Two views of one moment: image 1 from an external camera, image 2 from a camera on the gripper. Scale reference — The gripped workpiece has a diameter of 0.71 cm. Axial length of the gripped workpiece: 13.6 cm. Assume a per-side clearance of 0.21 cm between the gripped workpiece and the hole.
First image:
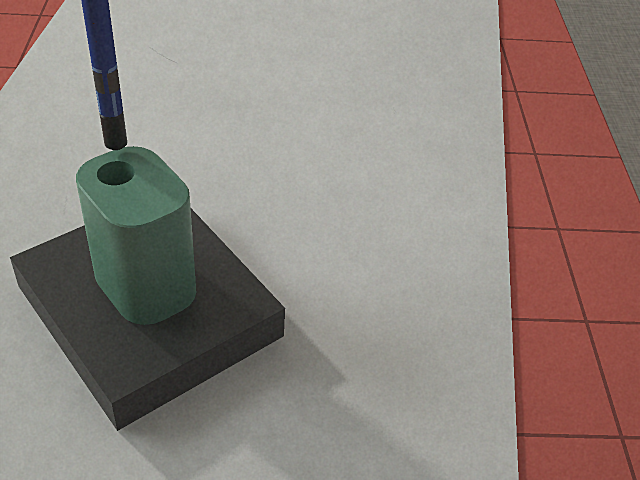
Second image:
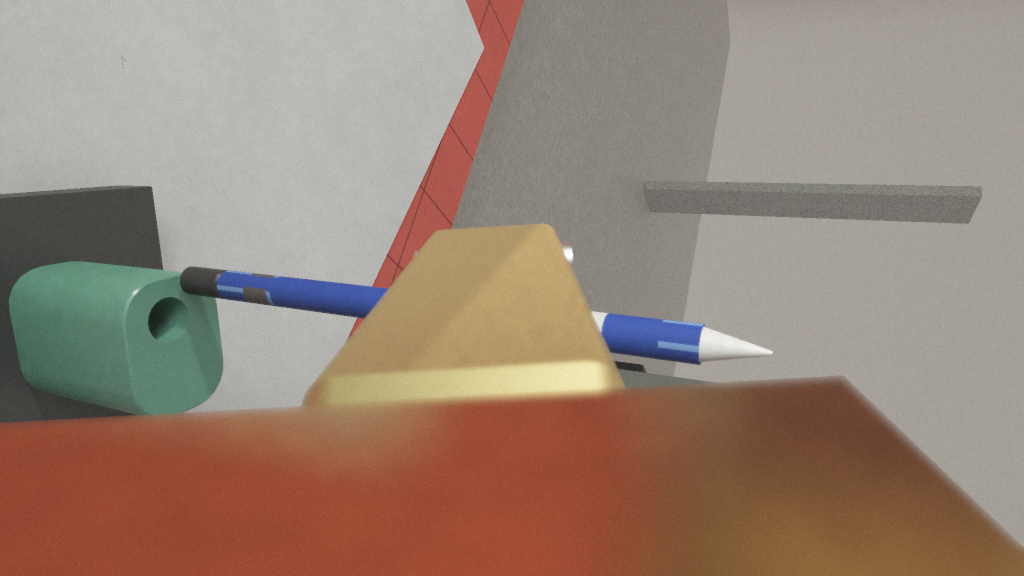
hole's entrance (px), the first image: (115,173)
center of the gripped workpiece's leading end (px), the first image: (116,145)
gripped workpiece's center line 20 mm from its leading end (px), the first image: (108,92)
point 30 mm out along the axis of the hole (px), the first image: (103,91)
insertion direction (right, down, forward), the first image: [-0.06, 0.70, 0.71]
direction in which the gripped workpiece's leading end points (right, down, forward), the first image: [-0.06, 0.70, 0.72]
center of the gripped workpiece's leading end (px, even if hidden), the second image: (189,280)
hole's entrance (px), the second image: (168,319)
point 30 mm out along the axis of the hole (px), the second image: (259,333)
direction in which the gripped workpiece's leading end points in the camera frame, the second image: [-0.90, -0.10, 0.42]
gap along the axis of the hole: 0.23 cm
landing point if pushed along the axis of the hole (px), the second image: (182,279)
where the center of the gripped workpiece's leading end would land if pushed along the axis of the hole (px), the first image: (117,150)
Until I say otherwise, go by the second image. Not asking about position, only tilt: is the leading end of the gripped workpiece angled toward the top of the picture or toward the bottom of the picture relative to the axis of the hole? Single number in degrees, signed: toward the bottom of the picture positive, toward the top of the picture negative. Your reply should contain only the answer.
-0.6
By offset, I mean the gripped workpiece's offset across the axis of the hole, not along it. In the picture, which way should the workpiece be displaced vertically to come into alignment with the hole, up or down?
Down
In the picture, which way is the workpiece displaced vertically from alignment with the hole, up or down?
Up
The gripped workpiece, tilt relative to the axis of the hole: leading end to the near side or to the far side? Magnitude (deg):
far side, 0.1°
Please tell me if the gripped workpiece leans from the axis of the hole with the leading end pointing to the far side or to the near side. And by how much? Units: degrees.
far side, 0.1°
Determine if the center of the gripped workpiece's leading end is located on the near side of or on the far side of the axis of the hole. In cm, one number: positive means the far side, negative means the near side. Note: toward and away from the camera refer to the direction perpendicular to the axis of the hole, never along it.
0.20
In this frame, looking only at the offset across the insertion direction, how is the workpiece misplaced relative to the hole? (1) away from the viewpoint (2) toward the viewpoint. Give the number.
1
